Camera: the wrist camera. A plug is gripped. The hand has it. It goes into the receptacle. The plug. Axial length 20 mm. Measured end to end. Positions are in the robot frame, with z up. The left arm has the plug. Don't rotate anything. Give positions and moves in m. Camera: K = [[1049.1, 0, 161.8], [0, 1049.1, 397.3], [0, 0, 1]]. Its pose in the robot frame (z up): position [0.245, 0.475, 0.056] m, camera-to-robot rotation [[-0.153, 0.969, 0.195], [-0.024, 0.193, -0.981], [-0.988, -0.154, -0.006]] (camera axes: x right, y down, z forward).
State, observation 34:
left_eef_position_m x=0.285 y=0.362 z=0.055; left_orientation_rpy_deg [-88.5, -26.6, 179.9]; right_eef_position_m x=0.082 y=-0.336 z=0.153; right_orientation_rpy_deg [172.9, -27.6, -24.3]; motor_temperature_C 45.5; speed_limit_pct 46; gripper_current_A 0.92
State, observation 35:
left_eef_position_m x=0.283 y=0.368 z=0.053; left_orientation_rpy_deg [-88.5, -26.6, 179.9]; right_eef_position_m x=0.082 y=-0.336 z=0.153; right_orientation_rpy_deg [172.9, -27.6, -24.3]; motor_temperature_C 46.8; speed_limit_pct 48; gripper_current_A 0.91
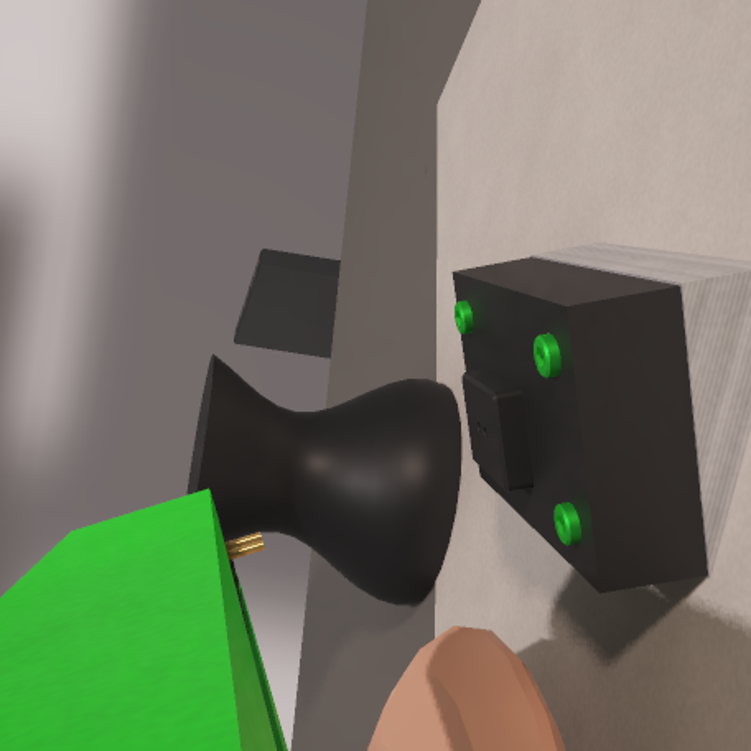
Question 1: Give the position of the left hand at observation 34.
x=0.285 y=0.362 z=0.055
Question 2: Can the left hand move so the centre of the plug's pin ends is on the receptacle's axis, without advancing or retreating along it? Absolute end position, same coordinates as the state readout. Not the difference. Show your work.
Now at x=0.283 y=0.368 z=0.053
Move by x=-0.001 y=-0.022 z=0.000
x: 0.283 - 0.001 = 0.282
y: 0.368 - 0.022 = 0.346
z: 0.053 + 0.000 = 0.053
Answer: x=0.282 y=0.346 z=0.053
